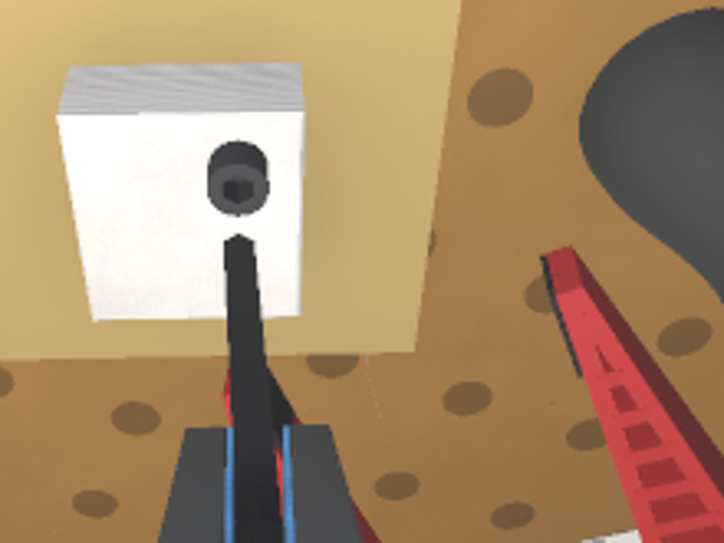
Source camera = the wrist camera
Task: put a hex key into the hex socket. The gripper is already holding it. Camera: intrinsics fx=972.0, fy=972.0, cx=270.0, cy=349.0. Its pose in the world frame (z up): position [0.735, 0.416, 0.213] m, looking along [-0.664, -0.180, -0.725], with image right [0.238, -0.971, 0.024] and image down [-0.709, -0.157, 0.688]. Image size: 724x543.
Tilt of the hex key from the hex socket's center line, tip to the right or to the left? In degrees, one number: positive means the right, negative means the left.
-2
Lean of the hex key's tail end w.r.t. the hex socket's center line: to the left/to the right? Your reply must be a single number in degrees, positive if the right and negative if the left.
2
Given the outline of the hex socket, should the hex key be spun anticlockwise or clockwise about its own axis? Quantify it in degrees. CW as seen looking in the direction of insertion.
Unclear from this view: somewhere between 13° clockwise and 16° anticlockwise. I'd look again from closer, or from another side.
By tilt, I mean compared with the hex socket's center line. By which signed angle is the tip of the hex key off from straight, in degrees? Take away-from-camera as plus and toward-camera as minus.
+8°
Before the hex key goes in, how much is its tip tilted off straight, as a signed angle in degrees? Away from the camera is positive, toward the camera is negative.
+8°
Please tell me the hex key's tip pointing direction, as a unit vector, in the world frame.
[-0.15, 0.00, -0.99]
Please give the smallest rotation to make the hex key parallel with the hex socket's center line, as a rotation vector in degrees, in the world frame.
[0, -8, 0]
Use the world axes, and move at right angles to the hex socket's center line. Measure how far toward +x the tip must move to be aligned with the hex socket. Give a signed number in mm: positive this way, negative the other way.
-3.4
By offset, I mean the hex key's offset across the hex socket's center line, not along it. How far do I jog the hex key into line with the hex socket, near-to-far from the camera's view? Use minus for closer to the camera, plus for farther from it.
+3.4 mm
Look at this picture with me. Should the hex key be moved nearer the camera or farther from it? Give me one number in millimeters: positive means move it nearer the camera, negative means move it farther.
-3.4 mm
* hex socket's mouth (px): x=238, y=190
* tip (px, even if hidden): x=238, y=247
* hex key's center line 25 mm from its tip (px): x=244, y=318
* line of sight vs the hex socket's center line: 34°
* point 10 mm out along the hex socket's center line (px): x=238, y=218
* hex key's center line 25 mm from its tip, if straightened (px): x=239, y=334
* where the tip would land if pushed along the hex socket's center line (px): x=238, y=177
